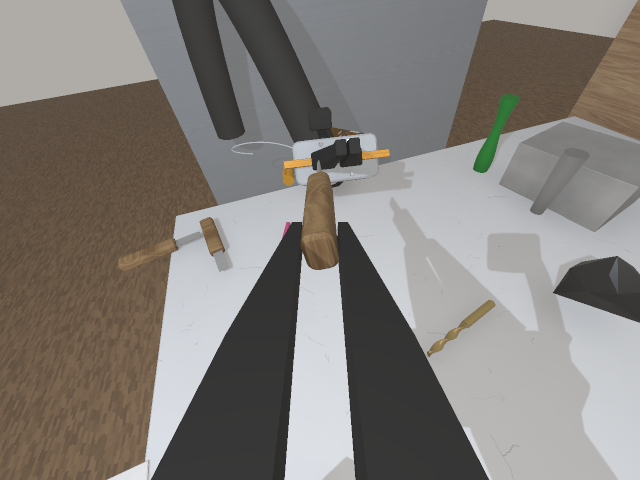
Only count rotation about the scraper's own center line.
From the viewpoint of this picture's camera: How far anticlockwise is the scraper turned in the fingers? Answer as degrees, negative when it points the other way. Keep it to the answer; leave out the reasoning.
15
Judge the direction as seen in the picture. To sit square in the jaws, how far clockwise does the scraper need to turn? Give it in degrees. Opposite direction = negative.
15
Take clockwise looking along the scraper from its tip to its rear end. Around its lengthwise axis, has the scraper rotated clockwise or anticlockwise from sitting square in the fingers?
Clockwise
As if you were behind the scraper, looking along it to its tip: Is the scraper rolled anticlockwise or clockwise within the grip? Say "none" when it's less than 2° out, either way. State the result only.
Anticlockwise
